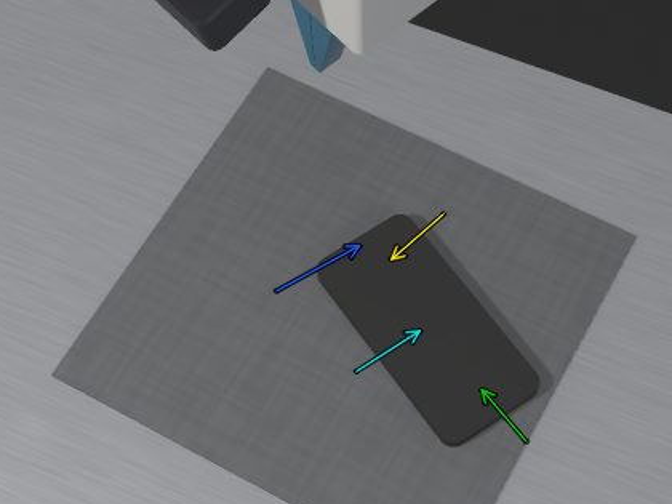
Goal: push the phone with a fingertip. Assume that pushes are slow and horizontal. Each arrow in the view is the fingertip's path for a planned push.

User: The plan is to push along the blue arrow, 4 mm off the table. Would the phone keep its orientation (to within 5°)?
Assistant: No

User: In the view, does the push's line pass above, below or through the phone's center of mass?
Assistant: Above it

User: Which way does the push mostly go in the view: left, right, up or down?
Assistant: right
